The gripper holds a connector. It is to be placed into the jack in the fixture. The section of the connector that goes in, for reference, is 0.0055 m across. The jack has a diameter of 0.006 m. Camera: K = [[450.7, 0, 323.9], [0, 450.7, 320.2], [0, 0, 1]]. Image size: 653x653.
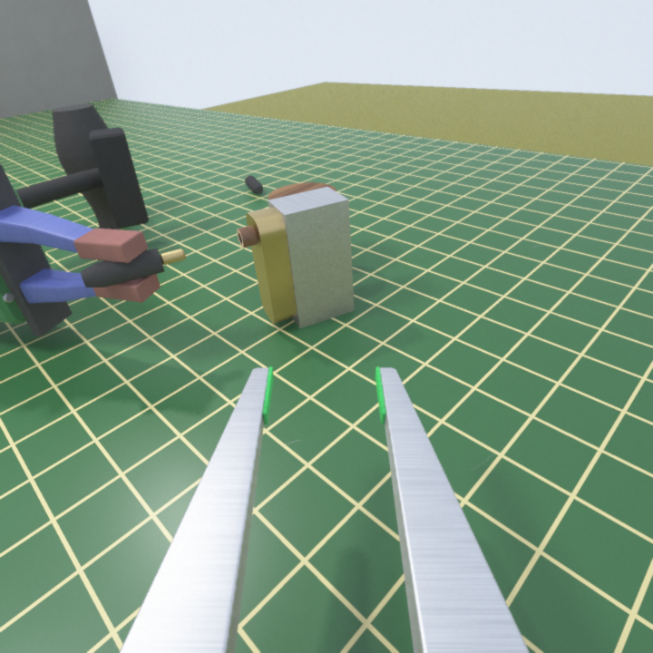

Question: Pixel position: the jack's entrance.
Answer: [240, 238]
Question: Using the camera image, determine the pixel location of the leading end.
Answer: [184, 253]
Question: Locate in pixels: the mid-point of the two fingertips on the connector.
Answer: [142, 267]
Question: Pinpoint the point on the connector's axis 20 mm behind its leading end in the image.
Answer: [141, 264]
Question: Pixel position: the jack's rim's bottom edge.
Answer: [242, 244]
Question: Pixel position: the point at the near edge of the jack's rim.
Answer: [241, 238]
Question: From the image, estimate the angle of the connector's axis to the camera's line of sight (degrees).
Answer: 86
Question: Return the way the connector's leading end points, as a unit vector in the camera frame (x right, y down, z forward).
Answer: [0.90, -0.30, 0.31]
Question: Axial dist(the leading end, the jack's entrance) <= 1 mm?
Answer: no
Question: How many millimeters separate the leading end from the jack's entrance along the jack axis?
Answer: 27.6 mm
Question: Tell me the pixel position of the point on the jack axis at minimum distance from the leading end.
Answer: [184, 252]
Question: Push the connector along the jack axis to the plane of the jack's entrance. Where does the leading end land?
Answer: [240, 239]
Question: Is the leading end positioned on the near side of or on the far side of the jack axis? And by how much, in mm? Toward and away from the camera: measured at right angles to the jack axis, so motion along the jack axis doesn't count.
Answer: Unclear from this view: probably between 9.0 mm to the near side and 3.0 mm to the far side. A closer look or another angle would help.
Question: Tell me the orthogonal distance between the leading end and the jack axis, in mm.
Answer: 1.0
